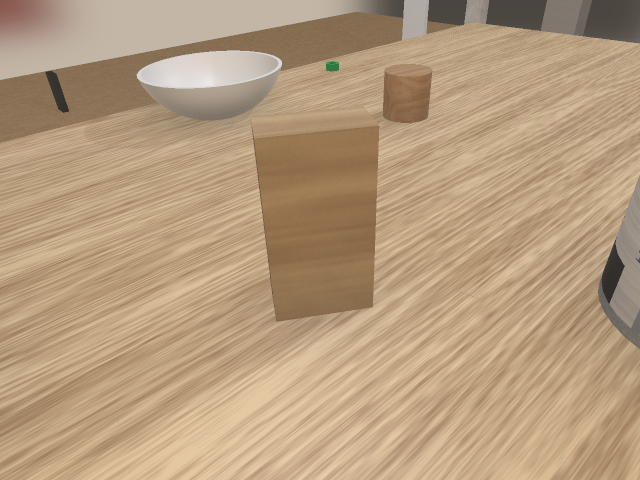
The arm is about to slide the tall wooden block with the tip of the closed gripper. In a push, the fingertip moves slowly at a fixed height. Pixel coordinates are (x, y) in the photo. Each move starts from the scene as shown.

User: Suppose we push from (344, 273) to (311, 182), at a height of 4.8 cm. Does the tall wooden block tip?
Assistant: Yes.

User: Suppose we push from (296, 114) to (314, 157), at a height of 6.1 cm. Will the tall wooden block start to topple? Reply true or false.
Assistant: true
